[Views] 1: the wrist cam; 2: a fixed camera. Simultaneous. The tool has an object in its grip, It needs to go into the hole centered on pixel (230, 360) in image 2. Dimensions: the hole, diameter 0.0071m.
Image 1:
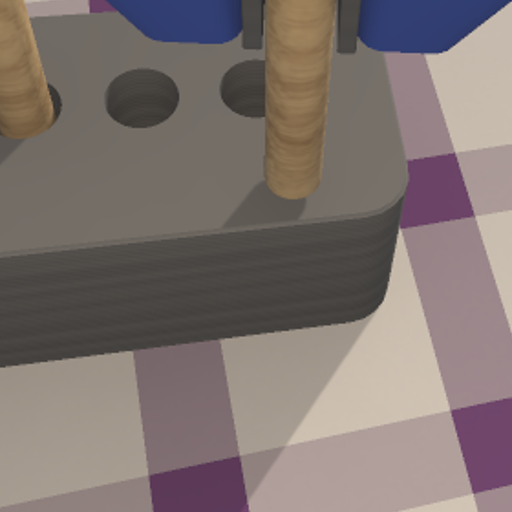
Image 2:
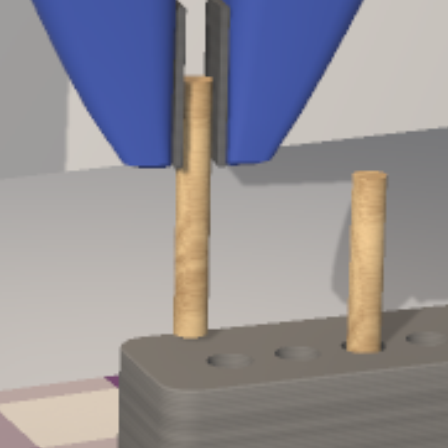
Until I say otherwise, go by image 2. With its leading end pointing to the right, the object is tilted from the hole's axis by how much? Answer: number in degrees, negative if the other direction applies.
0

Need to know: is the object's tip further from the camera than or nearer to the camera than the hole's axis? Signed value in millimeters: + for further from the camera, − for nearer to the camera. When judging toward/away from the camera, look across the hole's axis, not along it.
10

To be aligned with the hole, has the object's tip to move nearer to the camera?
yes

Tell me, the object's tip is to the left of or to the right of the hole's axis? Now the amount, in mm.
left, 6 mm

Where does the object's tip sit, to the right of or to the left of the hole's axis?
left

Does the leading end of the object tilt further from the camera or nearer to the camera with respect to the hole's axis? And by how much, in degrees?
0°

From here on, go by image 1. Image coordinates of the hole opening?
x=256, y=88

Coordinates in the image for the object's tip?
x=293, y=174

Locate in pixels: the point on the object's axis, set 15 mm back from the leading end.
x=297, y=80

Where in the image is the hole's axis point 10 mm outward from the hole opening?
x=255, y=24

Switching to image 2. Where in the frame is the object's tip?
x=190, y=332

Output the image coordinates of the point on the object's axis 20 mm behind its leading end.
x=192, y=205

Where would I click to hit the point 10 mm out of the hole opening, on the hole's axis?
x=231, y=296

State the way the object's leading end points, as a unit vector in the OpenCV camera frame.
[-0.03, 0.99, 0.15]

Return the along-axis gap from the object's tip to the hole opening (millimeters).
1 mm

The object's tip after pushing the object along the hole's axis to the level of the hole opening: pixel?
x=190, y=340

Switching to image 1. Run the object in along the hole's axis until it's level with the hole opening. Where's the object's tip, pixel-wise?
x=292, y=181

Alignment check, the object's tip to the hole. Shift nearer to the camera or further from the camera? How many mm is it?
further, 11 mm

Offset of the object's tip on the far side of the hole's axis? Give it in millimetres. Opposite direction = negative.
-11
